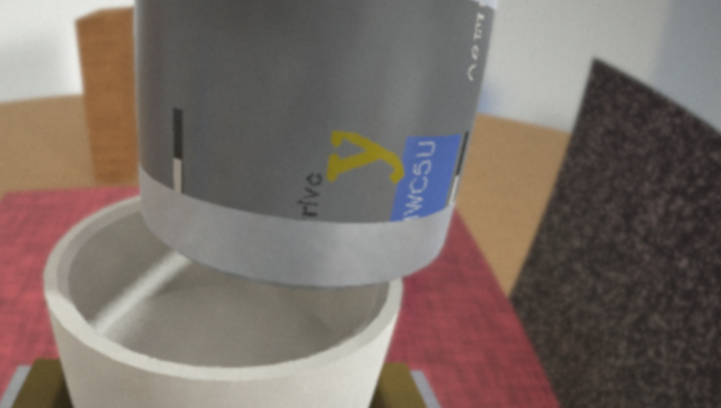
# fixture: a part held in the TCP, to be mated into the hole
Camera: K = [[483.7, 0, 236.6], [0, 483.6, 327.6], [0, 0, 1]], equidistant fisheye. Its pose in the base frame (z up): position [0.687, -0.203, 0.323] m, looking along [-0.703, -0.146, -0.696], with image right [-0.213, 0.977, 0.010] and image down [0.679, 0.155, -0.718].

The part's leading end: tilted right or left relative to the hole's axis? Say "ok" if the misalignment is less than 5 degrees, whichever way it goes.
ok
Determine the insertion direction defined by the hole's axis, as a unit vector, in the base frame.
[0.10, -0.01, -1.00]
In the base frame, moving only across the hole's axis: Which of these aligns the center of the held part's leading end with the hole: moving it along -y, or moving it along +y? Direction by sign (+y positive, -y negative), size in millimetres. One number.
-9.8
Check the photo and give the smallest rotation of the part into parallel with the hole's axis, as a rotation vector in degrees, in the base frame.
[0, 0, 0]
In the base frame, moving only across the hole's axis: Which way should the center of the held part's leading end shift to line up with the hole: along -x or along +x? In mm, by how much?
+x, 2.1 mm
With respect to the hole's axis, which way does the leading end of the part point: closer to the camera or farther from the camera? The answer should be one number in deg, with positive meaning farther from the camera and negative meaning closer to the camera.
0
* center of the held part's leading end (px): [293, 214]
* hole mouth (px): [224, 252]
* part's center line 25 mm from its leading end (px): [310, 44]
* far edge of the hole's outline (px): [235, 192]
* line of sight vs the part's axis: 65 degrees
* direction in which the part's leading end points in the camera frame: [-0.04, 0.78, 0.63]
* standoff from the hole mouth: 7.1 mm
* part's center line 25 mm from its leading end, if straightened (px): [310, 44]
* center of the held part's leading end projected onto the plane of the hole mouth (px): [288, 255]
